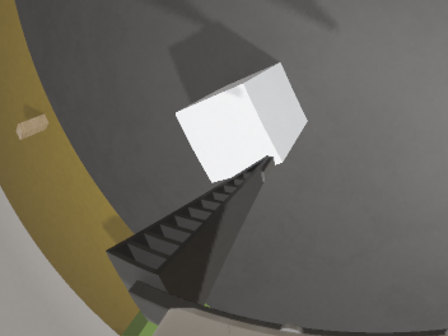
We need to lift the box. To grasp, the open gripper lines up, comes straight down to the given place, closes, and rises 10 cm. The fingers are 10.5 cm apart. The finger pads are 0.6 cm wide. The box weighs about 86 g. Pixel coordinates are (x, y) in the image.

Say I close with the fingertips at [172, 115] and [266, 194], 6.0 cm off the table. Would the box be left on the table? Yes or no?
Yes
